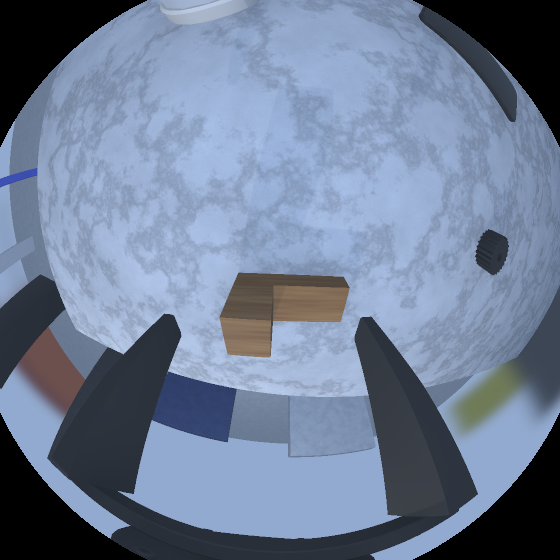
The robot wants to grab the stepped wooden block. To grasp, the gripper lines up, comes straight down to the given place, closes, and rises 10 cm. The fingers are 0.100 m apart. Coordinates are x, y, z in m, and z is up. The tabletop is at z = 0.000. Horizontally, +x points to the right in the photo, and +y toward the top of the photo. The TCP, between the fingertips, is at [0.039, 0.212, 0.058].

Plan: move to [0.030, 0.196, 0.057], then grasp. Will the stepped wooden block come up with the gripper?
No

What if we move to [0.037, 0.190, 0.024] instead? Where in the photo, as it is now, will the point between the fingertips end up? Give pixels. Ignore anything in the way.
[266, 318]

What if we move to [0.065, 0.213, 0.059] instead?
[315, 330]
